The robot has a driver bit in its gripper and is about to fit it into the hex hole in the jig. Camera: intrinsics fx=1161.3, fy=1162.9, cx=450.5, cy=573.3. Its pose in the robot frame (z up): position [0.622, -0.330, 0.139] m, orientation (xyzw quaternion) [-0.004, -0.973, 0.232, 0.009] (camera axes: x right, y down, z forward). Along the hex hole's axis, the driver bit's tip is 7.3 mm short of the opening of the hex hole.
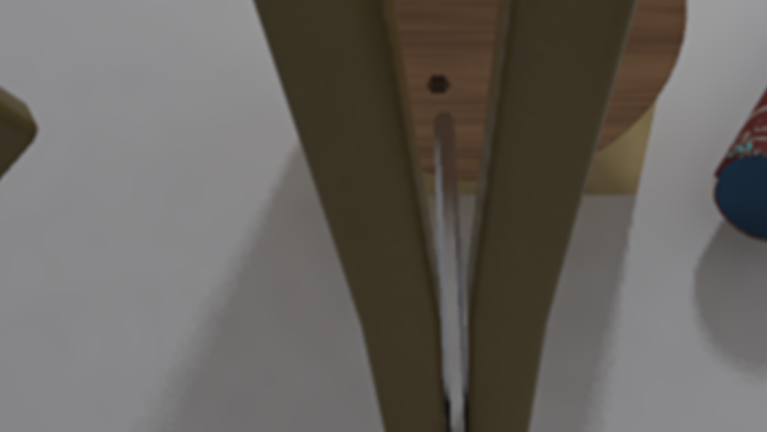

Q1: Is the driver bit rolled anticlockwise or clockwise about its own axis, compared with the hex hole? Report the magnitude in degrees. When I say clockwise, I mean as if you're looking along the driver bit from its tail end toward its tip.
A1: Unclear from this view: probably between 17° clockwise and 14° anticlockwise. A closer look or another angle would help.

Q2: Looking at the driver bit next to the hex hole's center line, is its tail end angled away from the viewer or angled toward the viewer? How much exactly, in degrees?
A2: 0°

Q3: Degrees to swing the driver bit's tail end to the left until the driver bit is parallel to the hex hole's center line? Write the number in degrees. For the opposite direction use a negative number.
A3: 1

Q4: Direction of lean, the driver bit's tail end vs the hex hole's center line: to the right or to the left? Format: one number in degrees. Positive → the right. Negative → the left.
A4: 1

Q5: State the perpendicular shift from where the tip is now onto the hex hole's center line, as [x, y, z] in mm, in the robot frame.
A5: [0.8, 0.0, 0.0]

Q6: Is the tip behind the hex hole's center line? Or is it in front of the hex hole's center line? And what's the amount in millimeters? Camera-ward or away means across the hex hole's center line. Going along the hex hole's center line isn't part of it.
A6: 0.0 mm

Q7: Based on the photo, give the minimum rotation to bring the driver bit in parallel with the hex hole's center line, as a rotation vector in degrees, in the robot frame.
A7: [0, 0, -1]

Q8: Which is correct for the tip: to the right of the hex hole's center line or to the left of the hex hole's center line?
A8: right

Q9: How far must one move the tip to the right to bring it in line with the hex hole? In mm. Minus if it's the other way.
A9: -0.8
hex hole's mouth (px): [438, 84]
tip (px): [443, 118]
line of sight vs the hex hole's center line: 40°
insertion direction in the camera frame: [-0.01, -0.89, 0.45]
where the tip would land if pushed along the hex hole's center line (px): [443, 84]
